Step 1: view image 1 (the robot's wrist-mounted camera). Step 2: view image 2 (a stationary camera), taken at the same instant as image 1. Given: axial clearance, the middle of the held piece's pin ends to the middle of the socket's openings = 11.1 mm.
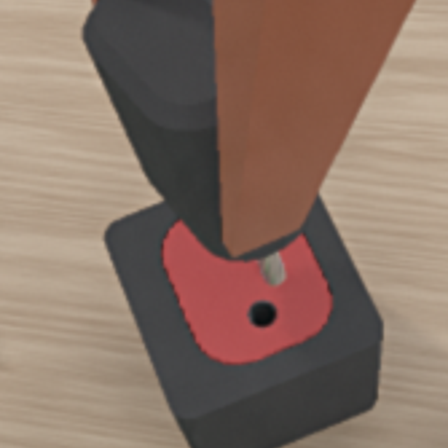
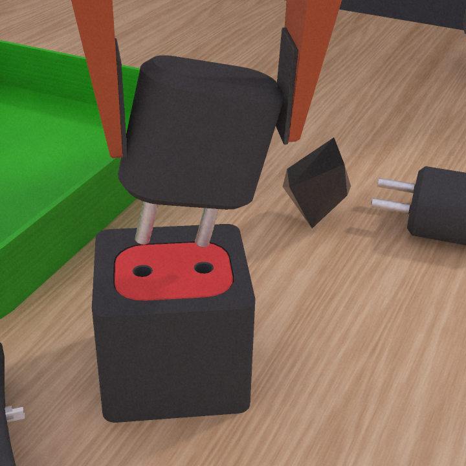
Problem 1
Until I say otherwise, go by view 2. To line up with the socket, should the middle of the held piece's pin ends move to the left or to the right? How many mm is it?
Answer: right, 0.2 mm

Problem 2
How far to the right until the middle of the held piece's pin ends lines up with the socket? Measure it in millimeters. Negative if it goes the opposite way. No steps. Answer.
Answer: 0.2

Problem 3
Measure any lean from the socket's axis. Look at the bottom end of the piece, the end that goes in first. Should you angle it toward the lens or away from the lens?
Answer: away

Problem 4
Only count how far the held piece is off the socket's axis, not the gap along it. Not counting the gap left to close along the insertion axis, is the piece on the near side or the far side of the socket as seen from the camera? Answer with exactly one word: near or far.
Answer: near

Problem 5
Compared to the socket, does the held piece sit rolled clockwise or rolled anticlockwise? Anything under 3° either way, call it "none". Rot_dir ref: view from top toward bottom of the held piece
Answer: anticlockwise

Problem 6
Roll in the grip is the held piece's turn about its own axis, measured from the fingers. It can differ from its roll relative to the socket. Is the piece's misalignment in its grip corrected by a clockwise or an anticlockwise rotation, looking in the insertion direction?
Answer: Clockwise

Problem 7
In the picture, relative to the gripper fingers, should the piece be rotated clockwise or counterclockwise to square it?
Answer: It should be rotated clockwise.
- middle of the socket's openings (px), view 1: (244, 274)
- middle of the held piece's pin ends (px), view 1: (249, 248)
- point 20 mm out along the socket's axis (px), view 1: (235, 230)
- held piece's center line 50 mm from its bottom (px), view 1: (177, 55)
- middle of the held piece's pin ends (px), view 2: (172, 243)
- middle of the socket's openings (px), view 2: (173, 269)
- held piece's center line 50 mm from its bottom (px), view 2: (212, 87)
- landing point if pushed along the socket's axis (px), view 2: (172, 272)
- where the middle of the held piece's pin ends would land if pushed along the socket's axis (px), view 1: (253, 272)

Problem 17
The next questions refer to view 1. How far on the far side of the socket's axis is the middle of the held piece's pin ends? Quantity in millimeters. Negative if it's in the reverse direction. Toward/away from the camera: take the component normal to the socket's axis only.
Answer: 0.2
